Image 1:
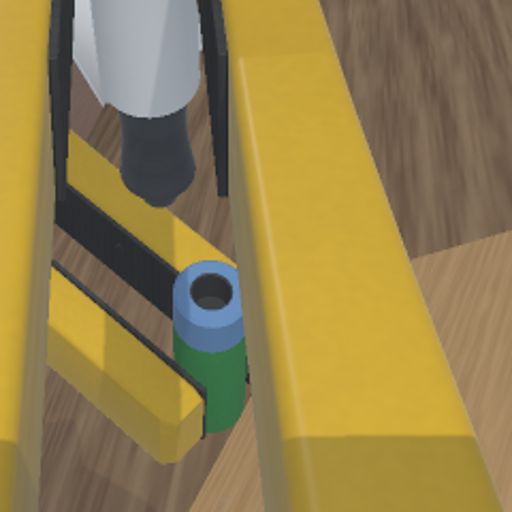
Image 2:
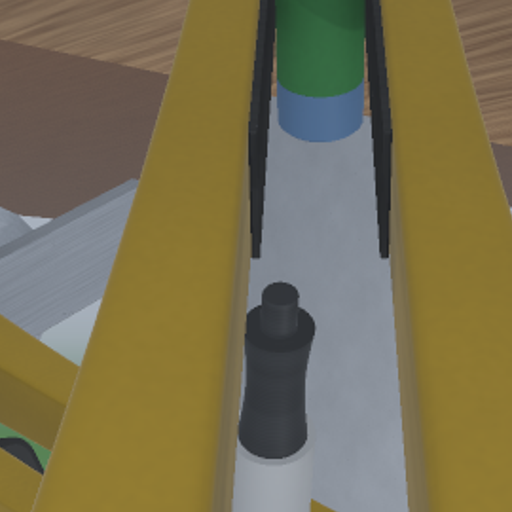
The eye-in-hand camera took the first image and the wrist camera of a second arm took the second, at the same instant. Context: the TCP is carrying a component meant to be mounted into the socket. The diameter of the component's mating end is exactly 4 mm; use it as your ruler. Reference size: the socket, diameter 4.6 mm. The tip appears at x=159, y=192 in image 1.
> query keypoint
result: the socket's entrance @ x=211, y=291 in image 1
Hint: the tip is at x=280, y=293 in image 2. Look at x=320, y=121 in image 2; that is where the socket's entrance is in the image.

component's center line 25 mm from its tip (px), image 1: x=147, y=44
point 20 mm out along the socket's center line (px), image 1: x=213, y=185
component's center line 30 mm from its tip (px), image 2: x=268, y=495
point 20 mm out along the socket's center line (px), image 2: x=320, y=274
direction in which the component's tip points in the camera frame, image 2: [0.06, -0.91, -0.42]
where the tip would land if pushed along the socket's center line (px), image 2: x=277, y=141
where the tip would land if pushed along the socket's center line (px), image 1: x=161, y=295
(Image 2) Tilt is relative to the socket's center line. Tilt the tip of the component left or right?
Left
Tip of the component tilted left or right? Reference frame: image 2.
Right
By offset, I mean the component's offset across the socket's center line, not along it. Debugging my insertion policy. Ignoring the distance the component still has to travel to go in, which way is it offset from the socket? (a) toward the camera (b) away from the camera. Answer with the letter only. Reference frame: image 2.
a
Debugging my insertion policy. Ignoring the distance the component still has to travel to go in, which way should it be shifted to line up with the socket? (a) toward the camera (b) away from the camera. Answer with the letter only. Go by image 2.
b
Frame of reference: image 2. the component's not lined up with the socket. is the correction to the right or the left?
to the right
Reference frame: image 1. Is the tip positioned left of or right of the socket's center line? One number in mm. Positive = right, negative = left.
-5.8
